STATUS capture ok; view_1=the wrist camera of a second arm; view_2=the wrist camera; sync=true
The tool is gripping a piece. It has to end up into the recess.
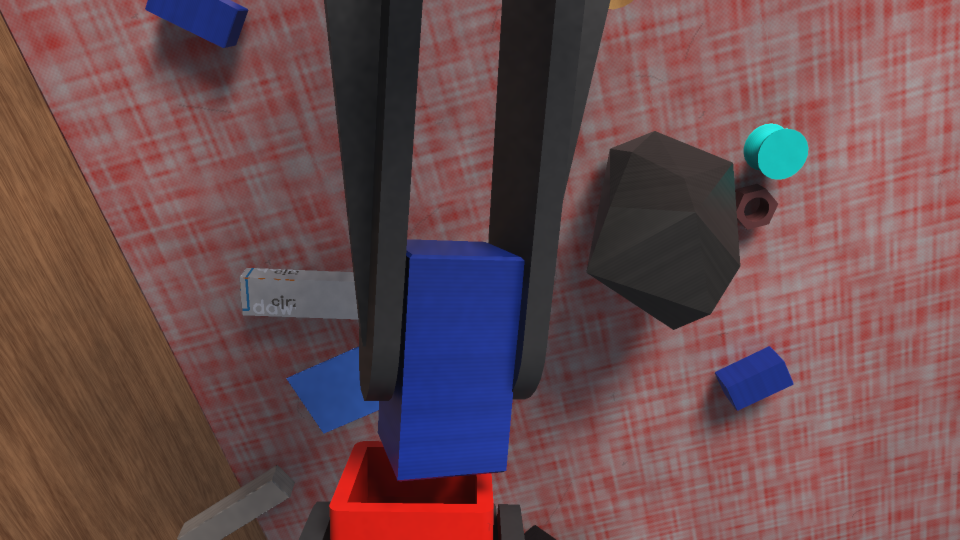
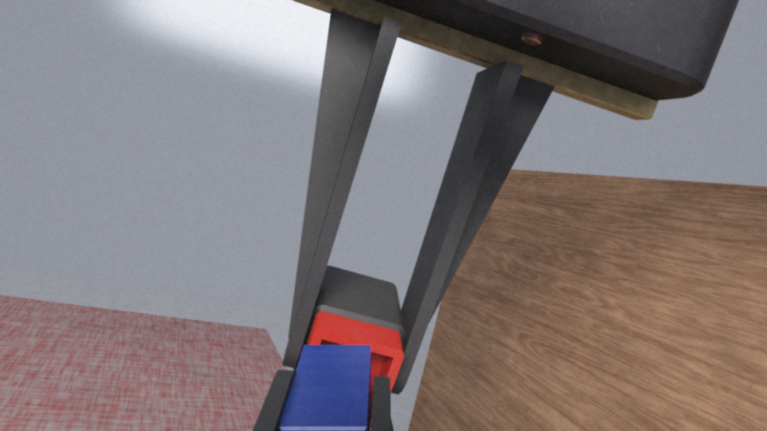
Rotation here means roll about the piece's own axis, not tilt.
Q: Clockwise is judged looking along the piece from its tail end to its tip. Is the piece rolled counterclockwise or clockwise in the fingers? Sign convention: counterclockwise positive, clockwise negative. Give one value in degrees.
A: +4
